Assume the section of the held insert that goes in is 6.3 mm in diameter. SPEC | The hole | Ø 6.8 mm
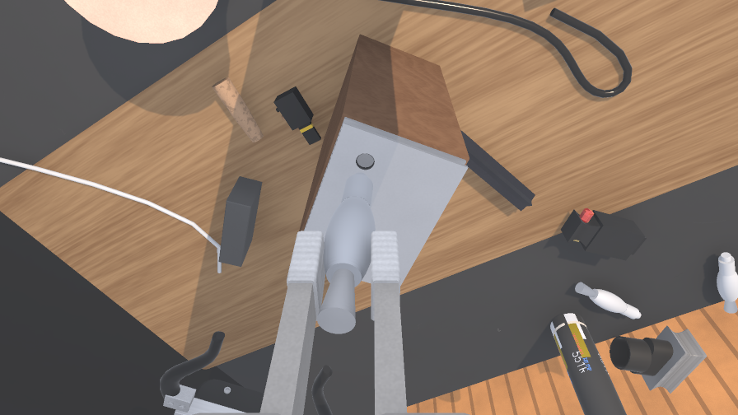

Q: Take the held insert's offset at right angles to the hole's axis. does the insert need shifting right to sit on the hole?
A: yes

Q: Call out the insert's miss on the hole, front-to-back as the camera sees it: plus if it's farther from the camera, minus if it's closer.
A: +1 mm

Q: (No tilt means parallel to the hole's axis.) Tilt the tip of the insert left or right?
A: Left

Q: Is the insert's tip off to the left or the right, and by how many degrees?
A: The right, 2°
